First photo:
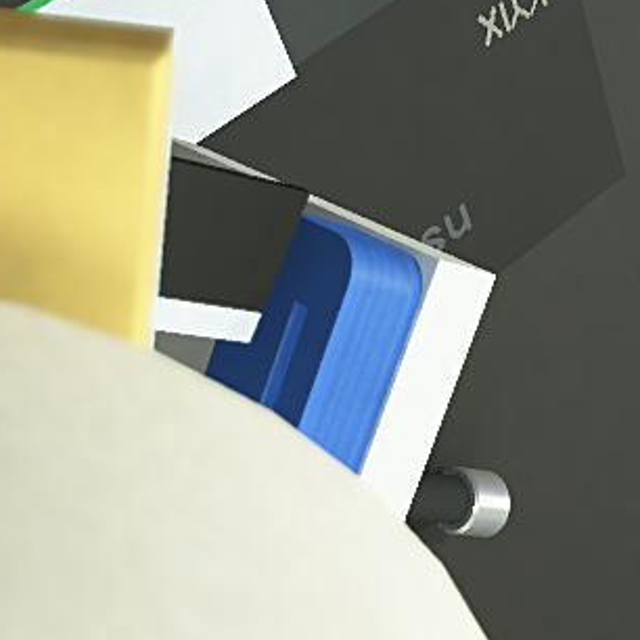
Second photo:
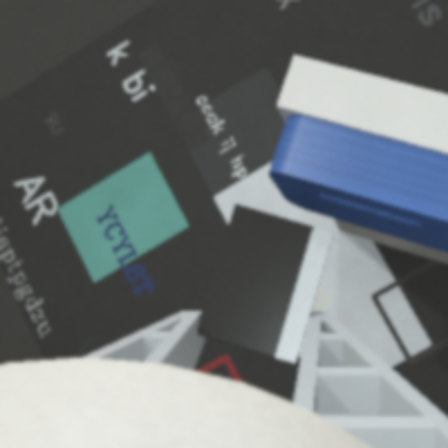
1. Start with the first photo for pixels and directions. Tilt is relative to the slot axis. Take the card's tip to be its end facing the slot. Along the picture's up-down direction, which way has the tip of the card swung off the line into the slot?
Upward

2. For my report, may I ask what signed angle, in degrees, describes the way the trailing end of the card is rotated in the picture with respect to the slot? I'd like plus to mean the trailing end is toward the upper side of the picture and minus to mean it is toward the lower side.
-2°

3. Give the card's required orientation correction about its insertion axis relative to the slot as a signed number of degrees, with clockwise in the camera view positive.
-9°

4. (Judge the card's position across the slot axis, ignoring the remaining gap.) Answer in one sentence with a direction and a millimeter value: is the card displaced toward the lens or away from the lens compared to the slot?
It is displaced 7 mm toward the lens.

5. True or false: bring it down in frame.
True
